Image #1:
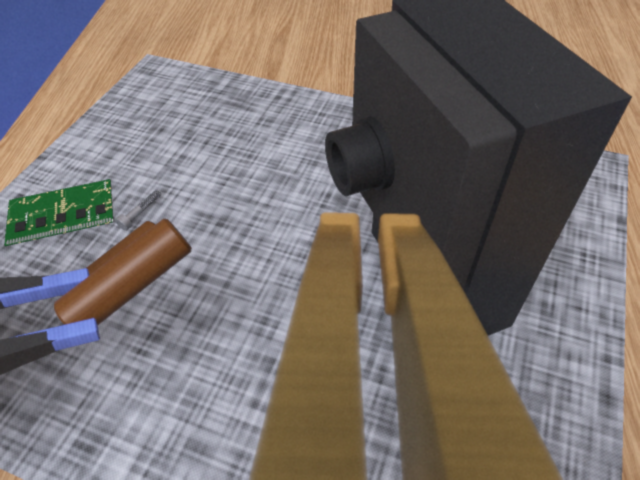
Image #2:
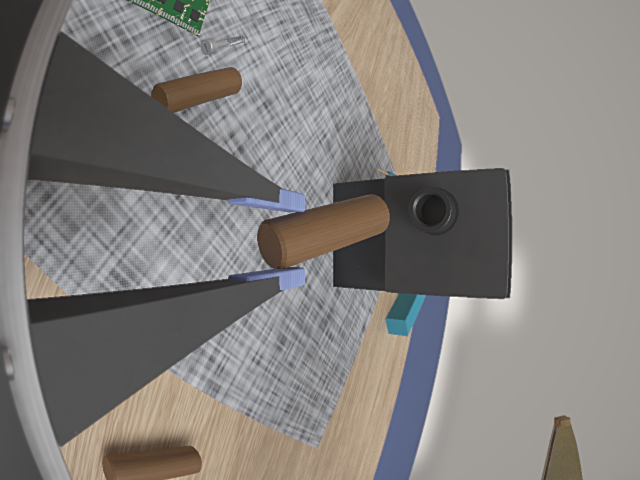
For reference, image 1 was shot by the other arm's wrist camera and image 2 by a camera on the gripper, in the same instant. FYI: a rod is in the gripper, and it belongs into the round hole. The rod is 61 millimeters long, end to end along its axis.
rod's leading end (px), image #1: [179, 233]
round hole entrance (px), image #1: [337, 164]
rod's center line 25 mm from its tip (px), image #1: [134, 268]
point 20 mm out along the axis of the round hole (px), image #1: [299, 175]
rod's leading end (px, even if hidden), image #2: [375, 213]
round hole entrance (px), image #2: [429, 209]
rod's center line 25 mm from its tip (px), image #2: [338, 224]
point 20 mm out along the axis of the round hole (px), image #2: [421, 206]
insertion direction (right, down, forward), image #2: [0.57, 0.00, 0.82]
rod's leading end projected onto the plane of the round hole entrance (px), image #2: [422, 222]
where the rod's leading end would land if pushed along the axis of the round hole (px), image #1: [344, 184]
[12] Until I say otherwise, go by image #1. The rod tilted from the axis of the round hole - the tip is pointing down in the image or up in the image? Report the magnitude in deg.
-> 21.5° up
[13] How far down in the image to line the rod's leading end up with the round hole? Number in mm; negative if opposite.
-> -10.0
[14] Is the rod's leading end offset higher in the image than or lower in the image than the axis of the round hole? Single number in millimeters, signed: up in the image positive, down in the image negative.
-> -10.0
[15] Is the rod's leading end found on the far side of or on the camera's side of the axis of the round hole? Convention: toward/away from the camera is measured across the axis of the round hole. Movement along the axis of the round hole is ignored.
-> camera's side
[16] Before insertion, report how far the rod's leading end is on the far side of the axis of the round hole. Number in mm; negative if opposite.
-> -2.7
